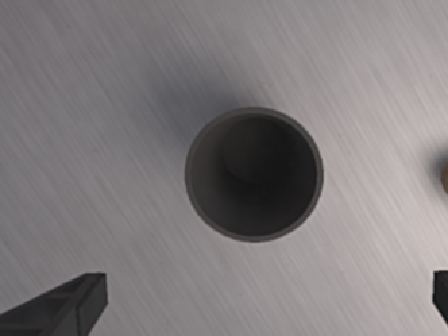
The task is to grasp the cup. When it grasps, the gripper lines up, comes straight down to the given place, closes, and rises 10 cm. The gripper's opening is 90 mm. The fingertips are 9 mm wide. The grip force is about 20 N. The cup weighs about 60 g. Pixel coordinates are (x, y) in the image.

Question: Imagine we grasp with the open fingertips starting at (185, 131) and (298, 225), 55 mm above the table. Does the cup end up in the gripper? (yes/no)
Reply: yes
